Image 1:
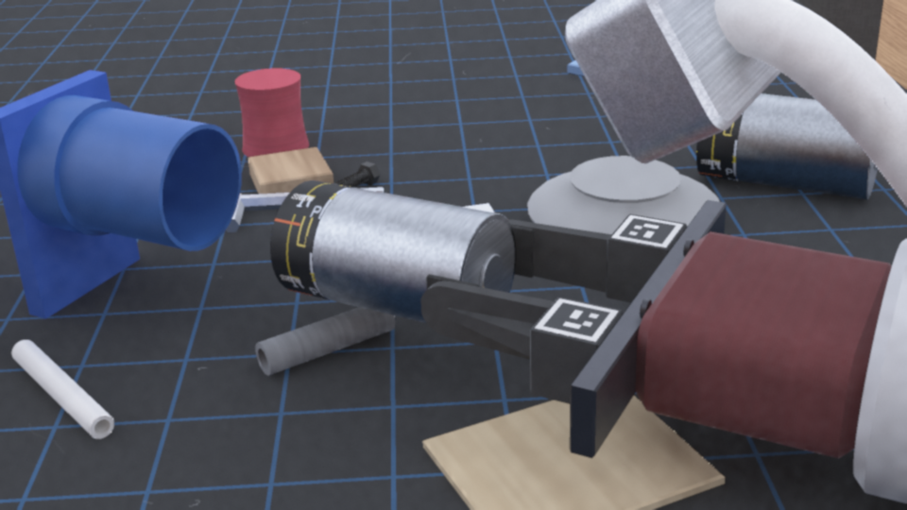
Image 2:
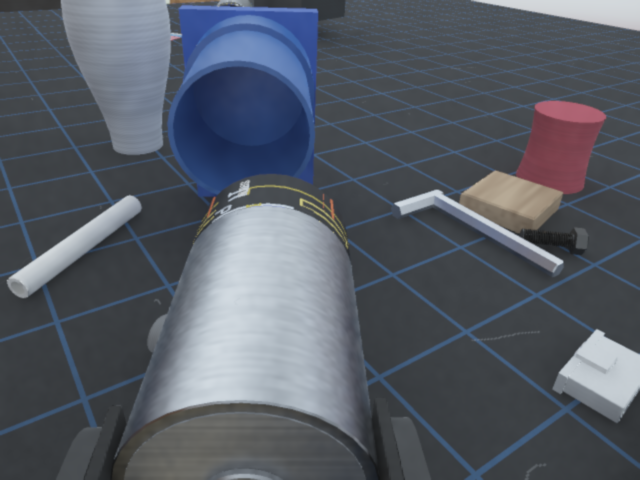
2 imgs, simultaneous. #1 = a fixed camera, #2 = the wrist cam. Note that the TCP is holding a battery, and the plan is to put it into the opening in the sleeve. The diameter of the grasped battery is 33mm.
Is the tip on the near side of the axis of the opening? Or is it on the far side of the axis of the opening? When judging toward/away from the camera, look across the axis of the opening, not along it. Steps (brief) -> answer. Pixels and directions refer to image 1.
Image 1: tip at (304,236), opening at (202,187)
Image 2: tip at (273,240), opening at (242,135)
Let g be the gap along the axis, d the offset away from image 1's camera, and s the offset downward in image 1
s ≈ 7.8 mm
In image 1 it looks 31.2 mm out along the axis: 0.79 g + 0.61 d - 0.01 s = 31.2
In image 2 it looks 10.8 mm across the axis (right is positive): 0.95 d - 0.32 s = 10.8
Solving: g = 28.8 mm, d = 14.0 mm
So: Far side
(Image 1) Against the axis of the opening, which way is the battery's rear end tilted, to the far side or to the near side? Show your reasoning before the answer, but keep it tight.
Tip at (304,236)
50 mm back along its center line: (453,267)
If it were straight, that would be at (457,267)
The difference has a component of 3.9 px to the near side
At about 1.53 px/mm, that's 3.9 / 1.53 = 2.5 mm
Its rear end leans asin(2.5 / 50) = 3° that way, so its tip points to the far side
So: Near side
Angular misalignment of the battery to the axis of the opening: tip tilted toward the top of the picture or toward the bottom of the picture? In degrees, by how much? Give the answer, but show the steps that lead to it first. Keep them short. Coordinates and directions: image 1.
Tip at (304,236)
50 mm back along its center line: (453,267)
If it were straight, that would be at (457,267)
The difference has a component of 0.1 px toward the bottom of the picture
At about 3.67 px/mm, that's 0.1 / 3.67 = 0.0 mm
Its rear end leans asin(0.0 / 50) = 0° that way
So: 0°
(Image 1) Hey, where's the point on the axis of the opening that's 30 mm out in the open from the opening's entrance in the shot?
(287,204)
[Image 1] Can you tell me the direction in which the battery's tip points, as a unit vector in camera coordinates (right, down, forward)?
[-0.87, -0.18, 0.47]
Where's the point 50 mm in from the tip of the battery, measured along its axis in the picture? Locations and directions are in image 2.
(254,422)
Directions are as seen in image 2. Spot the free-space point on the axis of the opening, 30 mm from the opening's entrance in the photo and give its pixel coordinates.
(233,188)
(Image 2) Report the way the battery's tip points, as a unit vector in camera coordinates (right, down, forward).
[-0.02, -0.51, 0.86]
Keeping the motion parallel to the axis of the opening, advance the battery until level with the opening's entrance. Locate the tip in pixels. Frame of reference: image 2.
(275,184)
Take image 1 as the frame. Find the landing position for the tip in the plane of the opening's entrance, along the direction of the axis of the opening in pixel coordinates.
(225,219)
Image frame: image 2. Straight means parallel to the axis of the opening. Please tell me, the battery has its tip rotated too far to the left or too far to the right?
Too far to the right.
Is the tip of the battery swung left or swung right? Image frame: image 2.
It's swung right.
